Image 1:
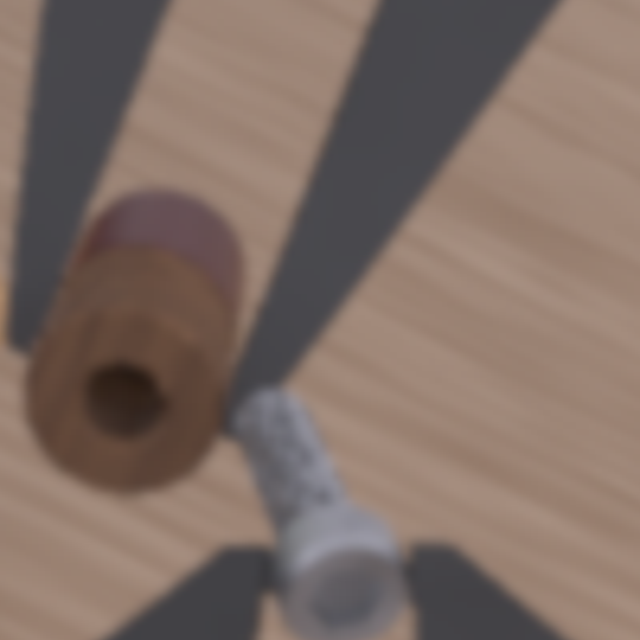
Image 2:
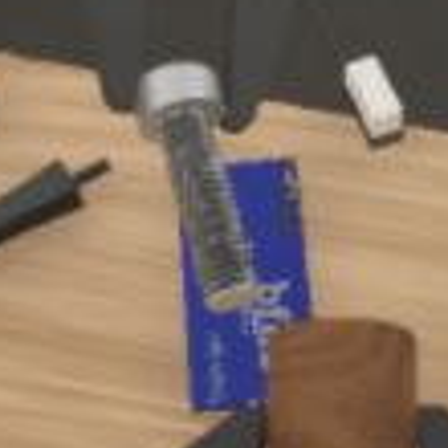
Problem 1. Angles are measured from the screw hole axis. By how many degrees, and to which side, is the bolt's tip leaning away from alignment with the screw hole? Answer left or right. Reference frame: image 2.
16 degrees, right
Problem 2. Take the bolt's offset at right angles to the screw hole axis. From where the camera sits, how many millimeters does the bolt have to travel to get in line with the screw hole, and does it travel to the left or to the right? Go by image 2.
15 mm, to the right
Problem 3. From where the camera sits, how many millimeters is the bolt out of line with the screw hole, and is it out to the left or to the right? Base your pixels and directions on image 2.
15 mm, to the left
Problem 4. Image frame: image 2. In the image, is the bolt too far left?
Yes
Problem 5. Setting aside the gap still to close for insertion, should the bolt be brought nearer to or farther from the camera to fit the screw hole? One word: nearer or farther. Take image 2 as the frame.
farther
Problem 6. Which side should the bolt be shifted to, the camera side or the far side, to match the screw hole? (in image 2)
The far side, 5 mm.
